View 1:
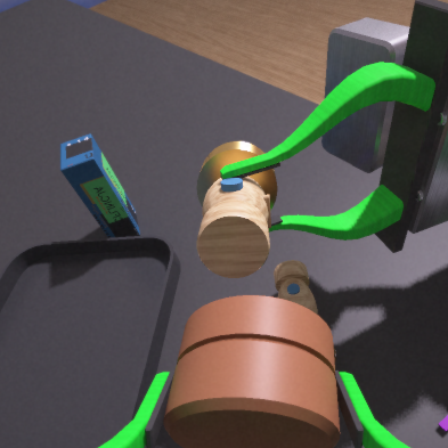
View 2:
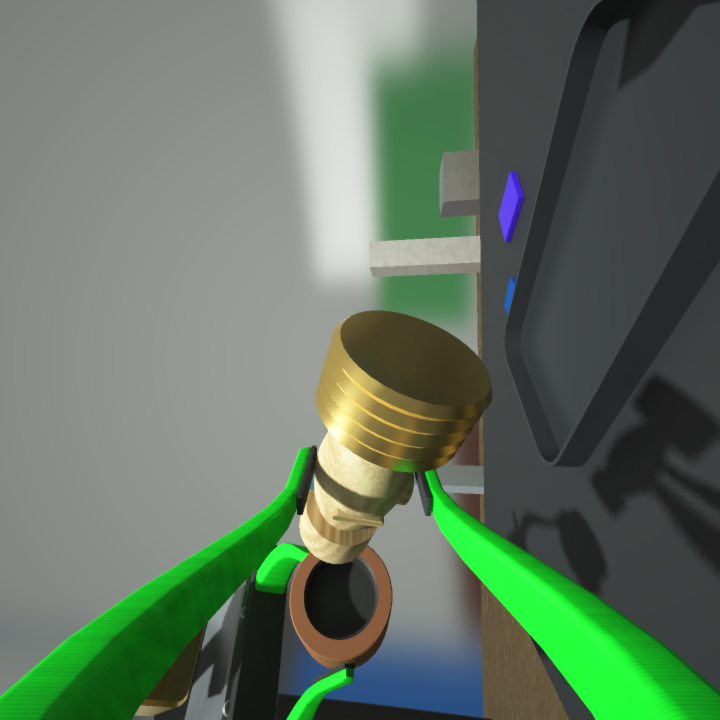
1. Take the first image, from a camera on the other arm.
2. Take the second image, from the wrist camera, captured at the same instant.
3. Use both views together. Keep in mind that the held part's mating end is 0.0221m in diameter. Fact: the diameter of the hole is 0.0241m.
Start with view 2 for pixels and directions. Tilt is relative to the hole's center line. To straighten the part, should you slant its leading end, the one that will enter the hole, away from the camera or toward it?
away

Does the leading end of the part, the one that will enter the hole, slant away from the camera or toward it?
toward

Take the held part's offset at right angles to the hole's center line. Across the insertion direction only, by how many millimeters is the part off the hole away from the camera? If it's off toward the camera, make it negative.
+9.4 mm

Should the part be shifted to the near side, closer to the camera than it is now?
Yes

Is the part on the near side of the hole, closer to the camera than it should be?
No

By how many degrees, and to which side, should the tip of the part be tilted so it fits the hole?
18° to the right
